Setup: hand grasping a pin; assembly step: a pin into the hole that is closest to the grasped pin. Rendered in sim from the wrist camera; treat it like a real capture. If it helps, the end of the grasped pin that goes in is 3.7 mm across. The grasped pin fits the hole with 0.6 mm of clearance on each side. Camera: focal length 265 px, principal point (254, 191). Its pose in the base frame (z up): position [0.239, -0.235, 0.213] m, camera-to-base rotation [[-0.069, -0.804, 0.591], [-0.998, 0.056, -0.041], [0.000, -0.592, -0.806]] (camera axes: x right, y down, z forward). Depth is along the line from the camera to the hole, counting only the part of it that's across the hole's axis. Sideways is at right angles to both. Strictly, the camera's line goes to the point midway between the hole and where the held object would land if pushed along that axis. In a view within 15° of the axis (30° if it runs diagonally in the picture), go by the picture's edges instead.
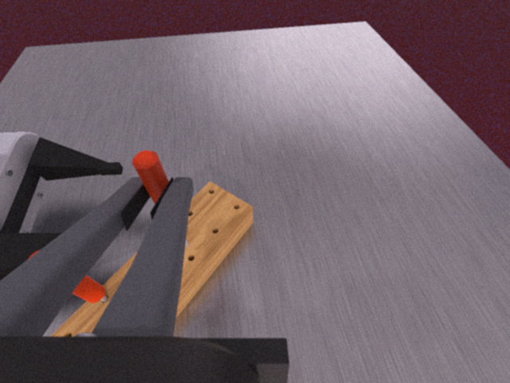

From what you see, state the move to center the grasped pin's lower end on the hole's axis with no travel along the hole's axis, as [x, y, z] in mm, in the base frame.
[-3.8, -0.9, 0.0]
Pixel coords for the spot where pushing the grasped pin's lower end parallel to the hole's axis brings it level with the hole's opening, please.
(190, 253)
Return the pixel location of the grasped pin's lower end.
(187, 247)
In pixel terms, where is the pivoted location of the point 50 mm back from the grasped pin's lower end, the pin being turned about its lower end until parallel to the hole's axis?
(169, 210)
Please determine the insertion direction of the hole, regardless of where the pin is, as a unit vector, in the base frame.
[0.00, 0.00, -1.00]
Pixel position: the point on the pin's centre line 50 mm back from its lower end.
(169, 209)
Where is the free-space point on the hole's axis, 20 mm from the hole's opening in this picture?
(185, 246)
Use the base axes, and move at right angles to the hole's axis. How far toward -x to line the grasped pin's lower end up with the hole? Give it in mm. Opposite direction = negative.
+3.8
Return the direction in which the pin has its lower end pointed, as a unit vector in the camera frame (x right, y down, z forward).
[0.00, 0.59, 0.80]
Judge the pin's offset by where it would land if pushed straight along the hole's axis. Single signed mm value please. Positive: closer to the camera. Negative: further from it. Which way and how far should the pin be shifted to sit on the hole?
3.8
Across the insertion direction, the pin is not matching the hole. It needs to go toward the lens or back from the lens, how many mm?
Toward the lens, 3.8 mm.
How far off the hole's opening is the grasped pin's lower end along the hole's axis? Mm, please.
9.5 mm
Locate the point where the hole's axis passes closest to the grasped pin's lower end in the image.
(188, 252)
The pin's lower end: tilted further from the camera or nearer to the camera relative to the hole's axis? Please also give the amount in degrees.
Nearer, 0.1 degrees
